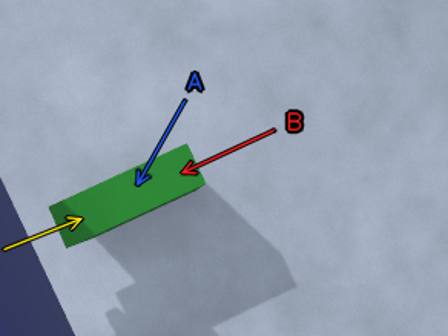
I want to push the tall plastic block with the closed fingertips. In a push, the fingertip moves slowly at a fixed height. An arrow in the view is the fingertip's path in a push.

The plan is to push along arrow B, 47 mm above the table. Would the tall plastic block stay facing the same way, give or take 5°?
Yes

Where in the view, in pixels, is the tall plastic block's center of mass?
(134, 197)

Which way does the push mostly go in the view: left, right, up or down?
left

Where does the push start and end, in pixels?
From (274, 130) to (182, 172)
